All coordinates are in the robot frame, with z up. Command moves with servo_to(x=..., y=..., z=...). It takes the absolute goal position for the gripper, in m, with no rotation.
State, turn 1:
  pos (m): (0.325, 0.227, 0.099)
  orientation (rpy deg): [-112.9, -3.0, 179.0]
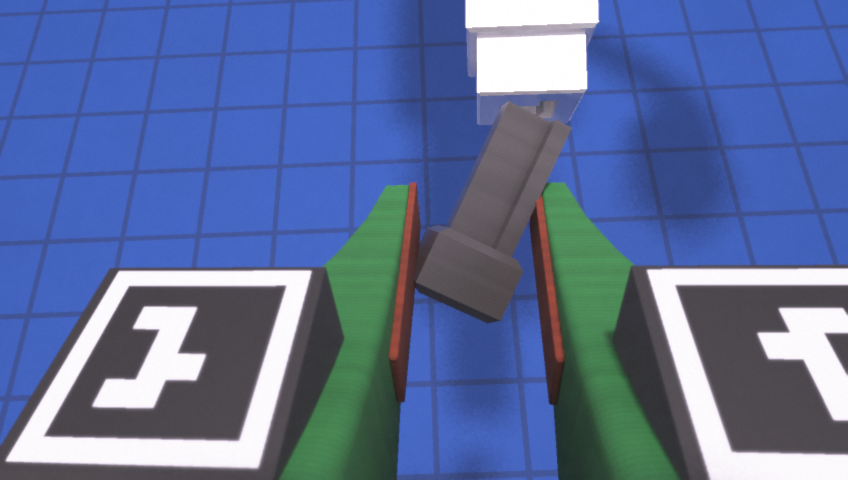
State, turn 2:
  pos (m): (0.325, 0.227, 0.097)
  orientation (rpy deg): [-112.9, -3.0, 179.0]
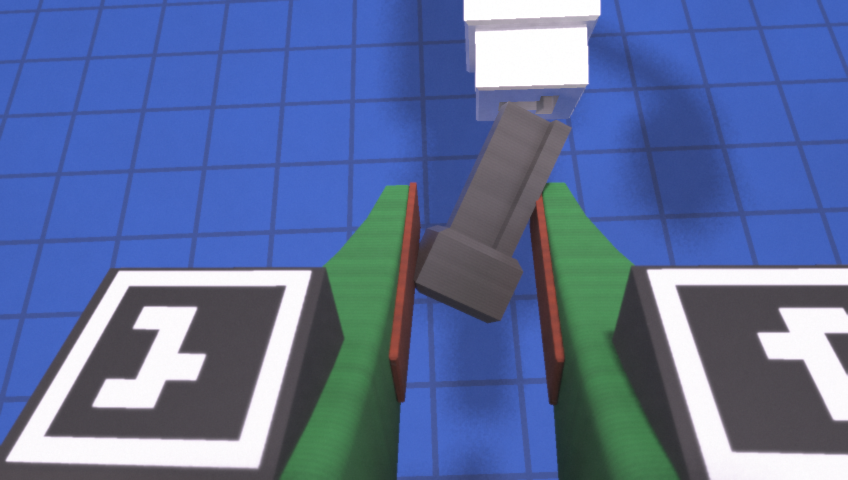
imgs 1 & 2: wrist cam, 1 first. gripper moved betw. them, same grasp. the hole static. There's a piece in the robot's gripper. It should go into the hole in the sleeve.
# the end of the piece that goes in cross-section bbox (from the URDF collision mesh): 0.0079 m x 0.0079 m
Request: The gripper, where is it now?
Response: (0.325, 0.227, 0.097)
